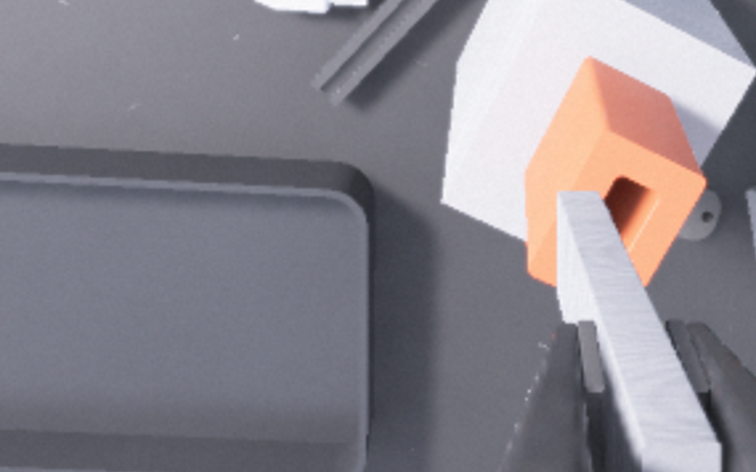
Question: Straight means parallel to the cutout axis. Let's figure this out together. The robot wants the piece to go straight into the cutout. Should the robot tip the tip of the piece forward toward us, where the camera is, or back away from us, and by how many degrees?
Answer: Forward toward us, 7 degrees.
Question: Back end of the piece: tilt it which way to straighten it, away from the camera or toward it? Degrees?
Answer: Away from the camera, 7°
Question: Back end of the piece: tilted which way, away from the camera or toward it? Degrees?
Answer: Toward the camera, 7°
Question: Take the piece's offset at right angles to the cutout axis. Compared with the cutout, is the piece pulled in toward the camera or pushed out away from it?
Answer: Pulled in
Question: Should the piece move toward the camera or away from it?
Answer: away
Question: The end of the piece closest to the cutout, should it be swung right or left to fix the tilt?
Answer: It should be swung right.
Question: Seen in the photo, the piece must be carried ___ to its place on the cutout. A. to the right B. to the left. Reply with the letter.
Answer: A
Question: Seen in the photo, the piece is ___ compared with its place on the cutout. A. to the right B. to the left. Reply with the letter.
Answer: B
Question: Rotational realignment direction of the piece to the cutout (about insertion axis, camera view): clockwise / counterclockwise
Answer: clockwise
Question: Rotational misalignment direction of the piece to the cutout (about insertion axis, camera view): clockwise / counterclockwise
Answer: counterclockwise
